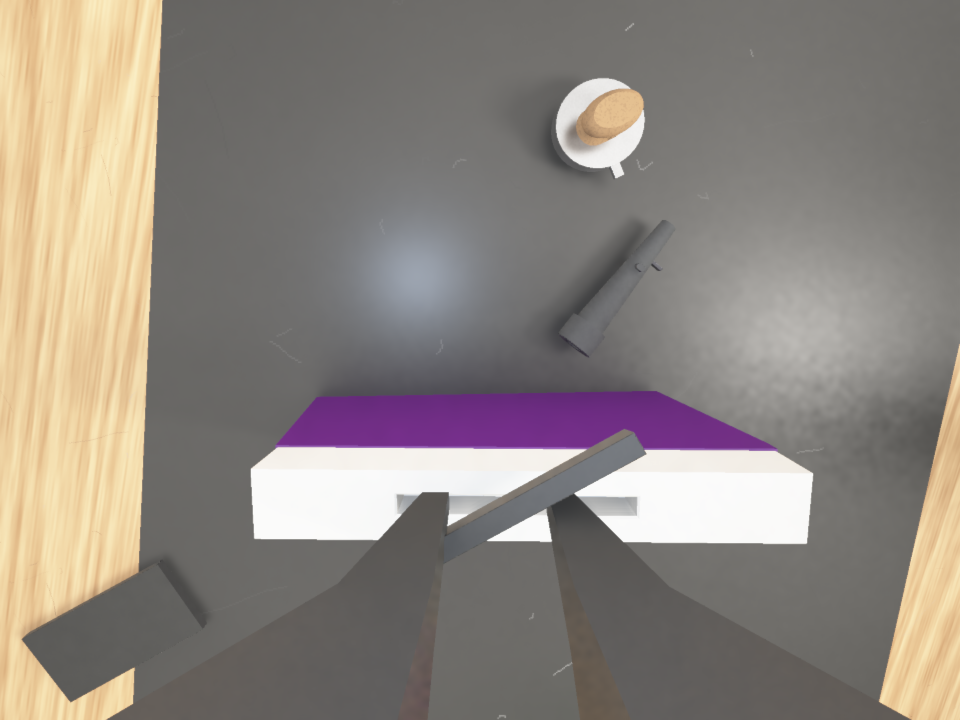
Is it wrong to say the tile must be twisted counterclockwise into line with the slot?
Yes
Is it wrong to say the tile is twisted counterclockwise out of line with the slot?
No
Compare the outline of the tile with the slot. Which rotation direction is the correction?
Clockwise
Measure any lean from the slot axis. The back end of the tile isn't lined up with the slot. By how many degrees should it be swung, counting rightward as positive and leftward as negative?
+8.4°
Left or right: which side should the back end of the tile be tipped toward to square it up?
Right
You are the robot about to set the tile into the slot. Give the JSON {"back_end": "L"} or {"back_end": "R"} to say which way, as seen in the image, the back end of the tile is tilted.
{"back_end": "L"}
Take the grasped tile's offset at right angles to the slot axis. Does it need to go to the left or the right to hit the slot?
left
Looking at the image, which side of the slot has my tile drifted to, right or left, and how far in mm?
Right, 1.0 mm
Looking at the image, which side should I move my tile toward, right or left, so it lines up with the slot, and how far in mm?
Left, 1.0 mm
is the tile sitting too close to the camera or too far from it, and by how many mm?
too close to the camera, 4.8 mm
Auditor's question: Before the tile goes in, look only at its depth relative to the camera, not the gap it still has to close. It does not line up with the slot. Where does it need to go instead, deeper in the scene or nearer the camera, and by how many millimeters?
Deeper in the scene, 4.8 mm
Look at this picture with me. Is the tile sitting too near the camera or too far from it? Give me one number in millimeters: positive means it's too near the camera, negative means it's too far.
+4.8 mm
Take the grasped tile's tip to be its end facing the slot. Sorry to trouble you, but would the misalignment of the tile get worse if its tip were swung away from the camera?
Yes
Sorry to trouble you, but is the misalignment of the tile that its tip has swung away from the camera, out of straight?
Yes
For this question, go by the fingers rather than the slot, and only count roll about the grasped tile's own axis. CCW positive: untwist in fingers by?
-29.5°
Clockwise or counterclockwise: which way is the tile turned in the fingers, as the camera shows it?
counterclockwise
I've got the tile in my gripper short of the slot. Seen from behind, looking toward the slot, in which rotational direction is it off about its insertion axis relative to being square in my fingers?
Counter-clockwise
